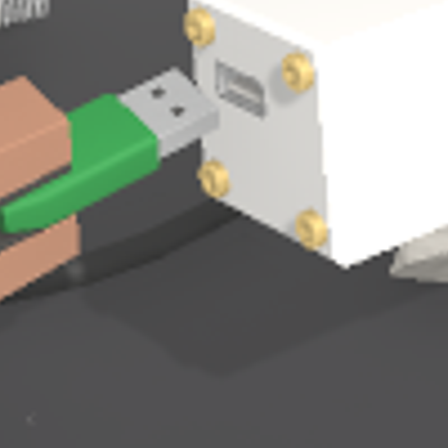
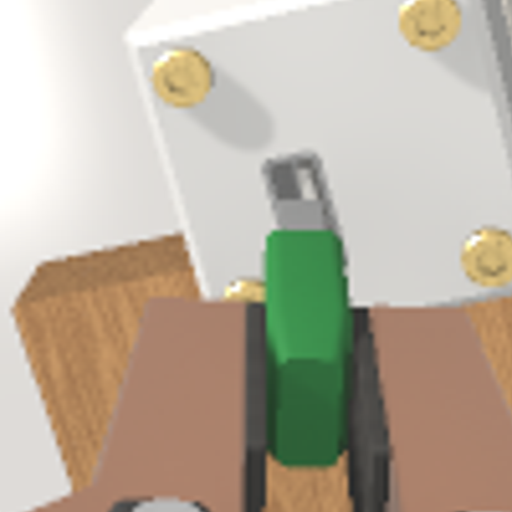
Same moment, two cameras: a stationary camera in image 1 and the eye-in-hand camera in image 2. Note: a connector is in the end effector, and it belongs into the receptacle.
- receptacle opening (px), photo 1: x=240, y=89
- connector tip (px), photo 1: x=198, y=97
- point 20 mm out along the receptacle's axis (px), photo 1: x=133, y=127
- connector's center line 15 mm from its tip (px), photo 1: x=119, y=137
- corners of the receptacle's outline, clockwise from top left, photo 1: x=216, y=64, x=261, y=85, x=263, y=114, x=219, y=93
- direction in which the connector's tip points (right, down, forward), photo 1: [0.73, -0.37, 0.57]
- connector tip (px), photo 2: x=298, y=253
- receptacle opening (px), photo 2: x=305, y=215
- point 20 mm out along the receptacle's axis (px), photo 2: x=281, y=286
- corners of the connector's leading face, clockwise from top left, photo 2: x=279, y=198, x=322, y=199, x=317, y=307, x=274, y=306
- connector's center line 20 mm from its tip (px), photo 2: x=303, y=327
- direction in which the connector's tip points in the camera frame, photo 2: [0.02, -0.26, 0.97]
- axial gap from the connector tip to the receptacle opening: 7 mm
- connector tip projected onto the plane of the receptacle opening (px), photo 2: x=305, y=230
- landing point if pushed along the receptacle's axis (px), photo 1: x=233, y=84
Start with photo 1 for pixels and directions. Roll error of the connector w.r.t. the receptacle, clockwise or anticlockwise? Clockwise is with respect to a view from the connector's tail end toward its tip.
clockwise
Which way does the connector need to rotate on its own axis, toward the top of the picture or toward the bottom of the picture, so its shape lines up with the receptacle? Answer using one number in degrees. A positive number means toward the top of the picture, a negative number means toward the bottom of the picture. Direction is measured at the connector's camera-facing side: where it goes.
18
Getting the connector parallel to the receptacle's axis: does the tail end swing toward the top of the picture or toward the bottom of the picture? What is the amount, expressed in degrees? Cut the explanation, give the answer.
7° up
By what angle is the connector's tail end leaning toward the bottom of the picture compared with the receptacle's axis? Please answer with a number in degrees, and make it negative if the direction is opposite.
7
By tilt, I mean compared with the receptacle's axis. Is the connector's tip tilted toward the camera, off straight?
Yes.
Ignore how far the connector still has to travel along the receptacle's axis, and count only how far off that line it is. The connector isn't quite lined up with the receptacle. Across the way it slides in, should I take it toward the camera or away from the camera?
toward
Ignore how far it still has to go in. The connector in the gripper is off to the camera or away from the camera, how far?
Away from the camera, 1 mm.
